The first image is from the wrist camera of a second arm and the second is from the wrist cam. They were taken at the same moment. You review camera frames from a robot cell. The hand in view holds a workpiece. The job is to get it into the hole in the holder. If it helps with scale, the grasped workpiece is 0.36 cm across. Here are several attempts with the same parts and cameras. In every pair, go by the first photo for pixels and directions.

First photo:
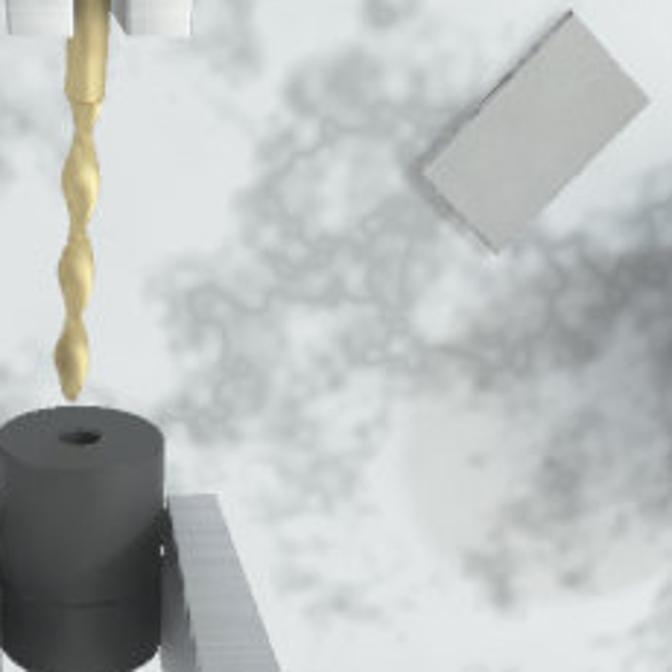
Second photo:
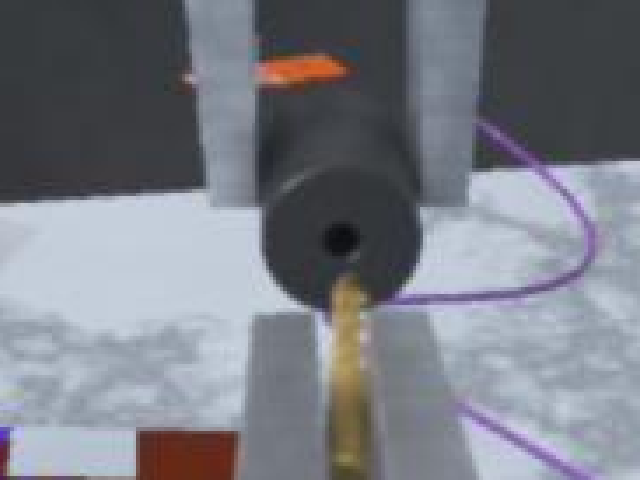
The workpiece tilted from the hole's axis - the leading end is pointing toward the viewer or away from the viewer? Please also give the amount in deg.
away, 9.4°
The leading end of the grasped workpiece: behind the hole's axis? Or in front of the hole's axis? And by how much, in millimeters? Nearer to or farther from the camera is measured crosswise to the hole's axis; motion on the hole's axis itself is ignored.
behind, 3.6 mm
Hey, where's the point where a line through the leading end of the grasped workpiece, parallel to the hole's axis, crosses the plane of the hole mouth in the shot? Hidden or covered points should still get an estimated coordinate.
(69, 422)

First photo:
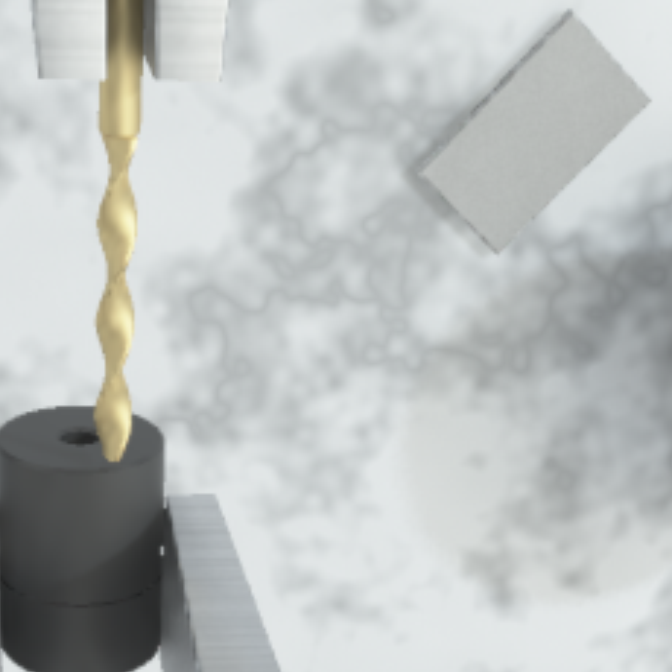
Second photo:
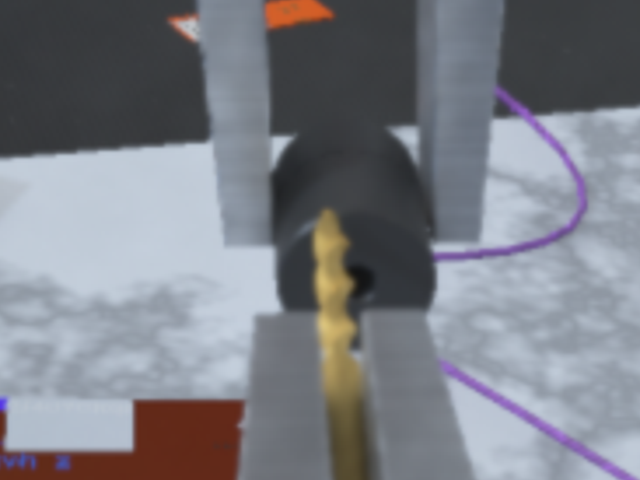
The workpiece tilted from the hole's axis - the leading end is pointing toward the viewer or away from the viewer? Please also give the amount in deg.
away, 1.5°
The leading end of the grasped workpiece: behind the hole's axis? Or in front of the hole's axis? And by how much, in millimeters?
in front, 7.4 mm
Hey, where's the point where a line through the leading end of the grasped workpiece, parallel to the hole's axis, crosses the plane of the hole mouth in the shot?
(111, 465)

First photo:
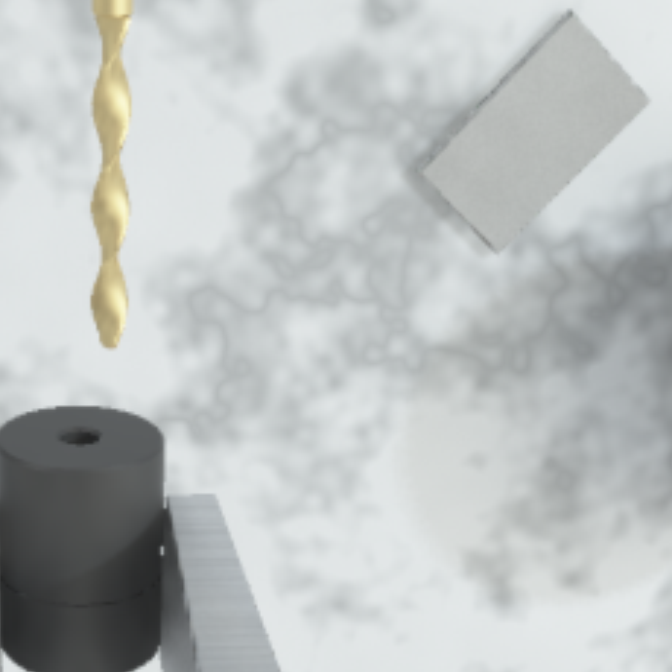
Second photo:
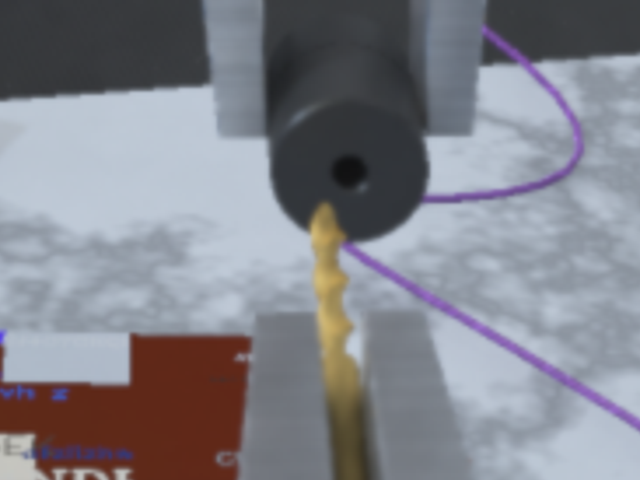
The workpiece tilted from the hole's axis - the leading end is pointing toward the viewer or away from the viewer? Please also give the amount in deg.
away, 0.9°
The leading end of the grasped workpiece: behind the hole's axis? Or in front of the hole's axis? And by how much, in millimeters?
behind, 0.6 mm
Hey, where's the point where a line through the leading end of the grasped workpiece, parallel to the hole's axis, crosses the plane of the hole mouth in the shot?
(108, 433)
